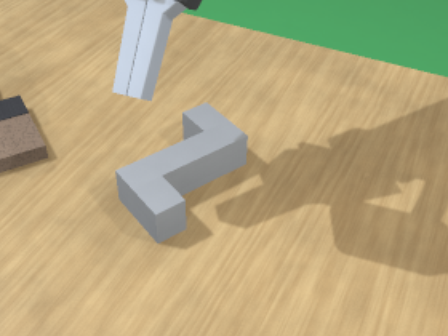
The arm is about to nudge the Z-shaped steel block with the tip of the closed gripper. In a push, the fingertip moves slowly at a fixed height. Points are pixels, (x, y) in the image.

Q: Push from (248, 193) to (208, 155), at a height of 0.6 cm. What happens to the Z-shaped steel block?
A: It slides, and turns counterclockwise by about 35° (seen from above).
